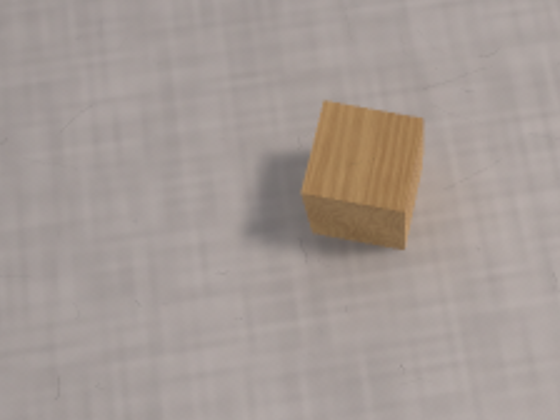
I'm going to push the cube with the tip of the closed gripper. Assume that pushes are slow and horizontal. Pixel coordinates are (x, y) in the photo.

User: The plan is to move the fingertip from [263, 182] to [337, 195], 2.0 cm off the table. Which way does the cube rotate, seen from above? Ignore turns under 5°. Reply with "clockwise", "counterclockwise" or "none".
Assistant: counterclockwise
